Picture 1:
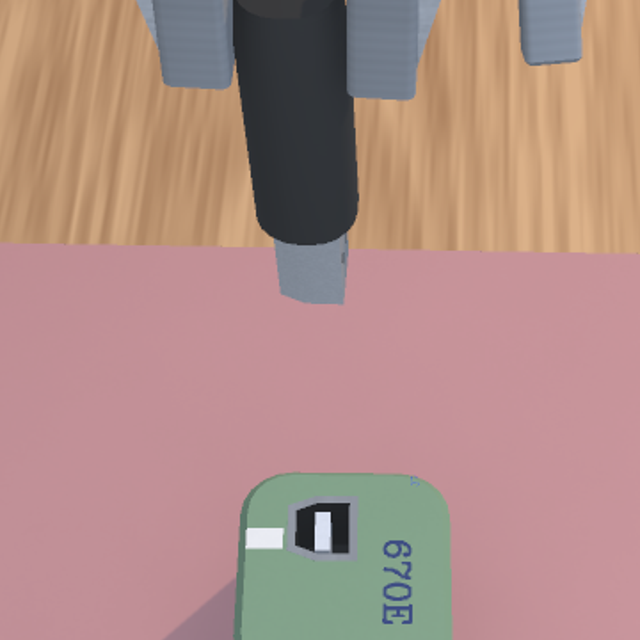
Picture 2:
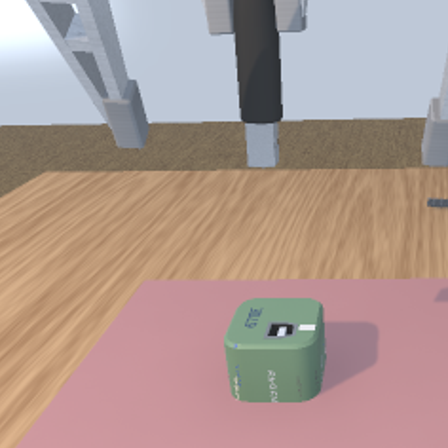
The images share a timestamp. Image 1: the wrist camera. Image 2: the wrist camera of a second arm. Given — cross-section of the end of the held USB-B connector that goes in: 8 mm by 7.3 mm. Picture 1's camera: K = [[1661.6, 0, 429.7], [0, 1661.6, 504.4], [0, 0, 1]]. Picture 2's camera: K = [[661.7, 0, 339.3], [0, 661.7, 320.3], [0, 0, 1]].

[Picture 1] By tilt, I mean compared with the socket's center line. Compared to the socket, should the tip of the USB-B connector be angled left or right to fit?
Left.

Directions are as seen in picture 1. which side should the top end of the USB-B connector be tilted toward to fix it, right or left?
right

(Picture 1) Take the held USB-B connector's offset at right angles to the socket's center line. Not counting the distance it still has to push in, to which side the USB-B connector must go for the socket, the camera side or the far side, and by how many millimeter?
To the camera side, 1.6 mm.

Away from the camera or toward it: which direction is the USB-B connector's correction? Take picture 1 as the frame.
Toward the camera.

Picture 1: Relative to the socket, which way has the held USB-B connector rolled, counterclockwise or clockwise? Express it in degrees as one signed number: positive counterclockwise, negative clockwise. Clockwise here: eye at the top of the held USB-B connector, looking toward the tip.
-3
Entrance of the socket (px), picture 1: (322, 528)
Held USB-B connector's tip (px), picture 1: (314, 277)
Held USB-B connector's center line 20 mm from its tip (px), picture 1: (303, 156)
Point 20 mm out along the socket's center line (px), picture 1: (319, 451)
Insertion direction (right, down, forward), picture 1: [-0.04, 0.52, 0.85]
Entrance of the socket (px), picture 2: (281, 330)
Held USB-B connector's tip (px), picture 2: (264, 163)
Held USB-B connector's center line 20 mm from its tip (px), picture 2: (260, 88)
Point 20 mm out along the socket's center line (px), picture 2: (275, 273)
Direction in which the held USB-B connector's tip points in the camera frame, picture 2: [0.00, 0.88, 0.48]
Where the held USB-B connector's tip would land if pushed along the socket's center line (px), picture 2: (280, 332)
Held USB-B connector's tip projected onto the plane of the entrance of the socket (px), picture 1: (322, 518)
